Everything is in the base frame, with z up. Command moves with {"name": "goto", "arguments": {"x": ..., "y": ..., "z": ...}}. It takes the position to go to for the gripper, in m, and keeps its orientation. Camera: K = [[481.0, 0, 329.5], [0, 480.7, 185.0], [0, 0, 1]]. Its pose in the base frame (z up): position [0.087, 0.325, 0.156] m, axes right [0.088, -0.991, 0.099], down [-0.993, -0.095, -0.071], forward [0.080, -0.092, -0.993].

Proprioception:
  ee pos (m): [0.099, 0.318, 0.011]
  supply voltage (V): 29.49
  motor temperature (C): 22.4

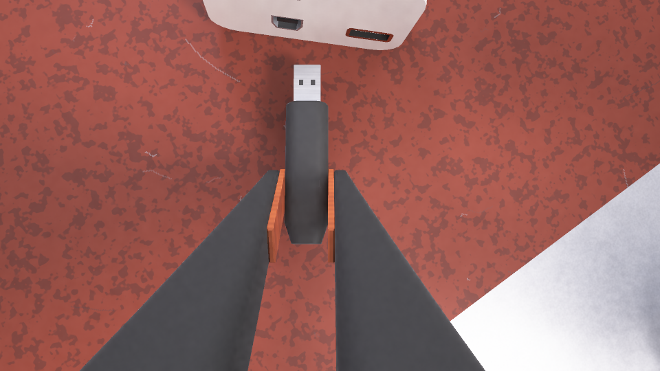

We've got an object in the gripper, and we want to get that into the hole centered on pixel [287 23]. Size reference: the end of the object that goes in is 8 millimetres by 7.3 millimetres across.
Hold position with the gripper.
{"name": "goto", "arguments": {"x": 0.099, "y": 0.318, "z": 0.011}}
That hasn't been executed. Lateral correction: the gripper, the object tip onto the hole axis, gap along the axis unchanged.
{"name": "goto", "arguments": {"x": 0.099, "y": 0.326, "z": 0.012}}
